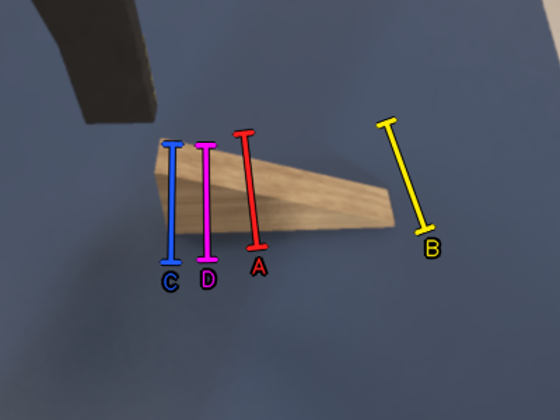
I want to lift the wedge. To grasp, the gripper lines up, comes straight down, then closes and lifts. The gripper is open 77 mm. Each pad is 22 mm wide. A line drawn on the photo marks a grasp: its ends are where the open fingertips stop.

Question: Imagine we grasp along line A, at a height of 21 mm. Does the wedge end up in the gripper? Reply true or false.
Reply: true
